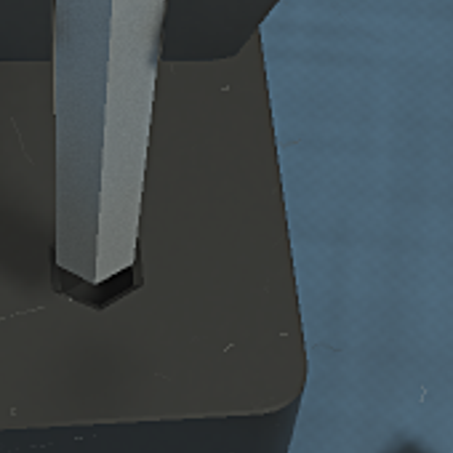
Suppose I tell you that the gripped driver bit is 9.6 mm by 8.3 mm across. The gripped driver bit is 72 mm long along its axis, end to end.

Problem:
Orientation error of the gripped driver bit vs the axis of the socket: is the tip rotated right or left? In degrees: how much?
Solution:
left, 1.4°

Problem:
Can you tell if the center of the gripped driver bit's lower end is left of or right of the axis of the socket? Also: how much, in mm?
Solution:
left, 0.2 mm

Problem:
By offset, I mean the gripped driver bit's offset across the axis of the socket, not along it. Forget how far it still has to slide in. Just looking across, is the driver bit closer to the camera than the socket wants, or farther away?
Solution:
closer

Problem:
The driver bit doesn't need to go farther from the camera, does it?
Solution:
Yes, it does.

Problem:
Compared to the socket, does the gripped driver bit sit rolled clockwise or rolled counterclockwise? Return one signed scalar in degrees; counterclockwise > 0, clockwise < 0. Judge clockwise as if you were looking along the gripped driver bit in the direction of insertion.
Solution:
-2.9

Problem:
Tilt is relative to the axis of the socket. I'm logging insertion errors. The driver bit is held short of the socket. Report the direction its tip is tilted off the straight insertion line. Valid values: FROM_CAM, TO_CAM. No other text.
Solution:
FROM_CAM

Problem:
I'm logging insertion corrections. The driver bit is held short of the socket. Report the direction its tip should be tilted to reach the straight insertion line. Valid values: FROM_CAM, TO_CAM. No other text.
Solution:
TO_CAM

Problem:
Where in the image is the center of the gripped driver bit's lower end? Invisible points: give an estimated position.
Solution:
(94, 245)

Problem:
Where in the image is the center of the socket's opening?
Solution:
(96, 264)

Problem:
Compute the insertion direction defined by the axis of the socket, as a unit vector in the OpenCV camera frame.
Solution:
[0.04, 0.47, 0.88]

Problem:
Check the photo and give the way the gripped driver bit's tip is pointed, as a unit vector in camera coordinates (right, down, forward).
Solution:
[0.01, 0.34, 0.94]

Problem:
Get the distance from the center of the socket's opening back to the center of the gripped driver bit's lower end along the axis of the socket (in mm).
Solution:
15.8 mm

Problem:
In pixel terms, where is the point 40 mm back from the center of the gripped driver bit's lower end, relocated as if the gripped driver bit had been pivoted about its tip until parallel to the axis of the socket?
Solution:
(92, 7)

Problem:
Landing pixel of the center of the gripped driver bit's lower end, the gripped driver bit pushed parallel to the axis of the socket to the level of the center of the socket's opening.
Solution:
(94, 314)
